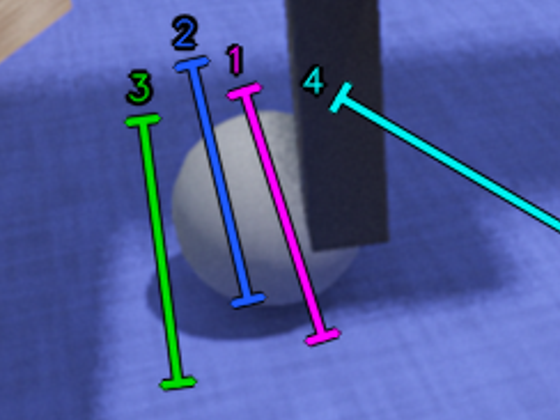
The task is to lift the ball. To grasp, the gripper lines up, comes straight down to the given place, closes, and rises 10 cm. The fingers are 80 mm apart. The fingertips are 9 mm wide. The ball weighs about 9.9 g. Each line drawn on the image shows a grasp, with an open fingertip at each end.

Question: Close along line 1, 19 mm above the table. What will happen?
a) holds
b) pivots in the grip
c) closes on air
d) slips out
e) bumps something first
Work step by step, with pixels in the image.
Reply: Open fingertips: (244, 91) and (322, 337)
Way in: clear.
The fingers overlap it by 13 mm from their tips.
Width at the pads: 30 mm
Once gripped, the pads press on it about 10° from head-on.
Weight: about 9.9 g
Center of mass: (270, 208), 1 mm horizontally from the middle of where it's gripped
The pads can hold that.
Answer: a
